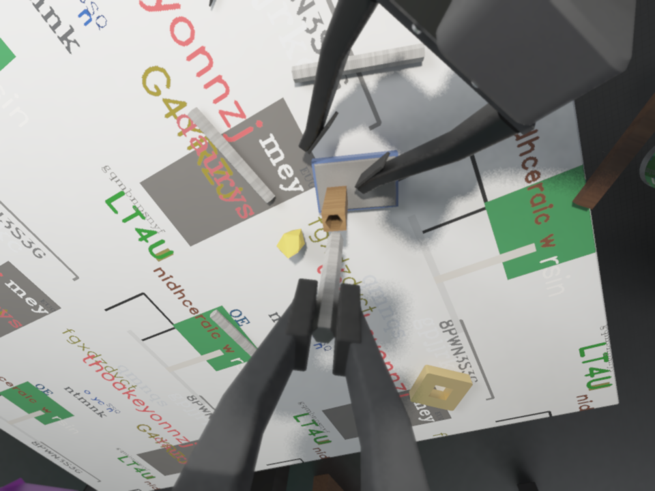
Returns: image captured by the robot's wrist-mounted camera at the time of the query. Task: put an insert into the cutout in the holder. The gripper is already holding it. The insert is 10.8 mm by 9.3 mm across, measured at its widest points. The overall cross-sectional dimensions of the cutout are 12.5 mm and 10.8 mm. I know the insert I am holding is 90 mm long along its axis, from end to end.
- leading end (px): [335, 238]
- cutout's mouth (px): [333, 221]
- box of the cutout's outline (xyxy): [325, 214, 342, 229]
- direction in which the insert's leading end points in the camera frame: [0.10, -0.48, 0.87]
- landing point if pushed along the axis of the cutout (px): [336, 233]
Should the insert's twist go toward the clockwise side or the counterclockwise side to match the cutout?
counterclockwise
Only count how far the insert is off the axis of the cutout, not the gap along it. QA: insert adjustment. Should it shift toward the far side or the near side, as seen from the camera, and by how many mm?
Near side, 9 mm
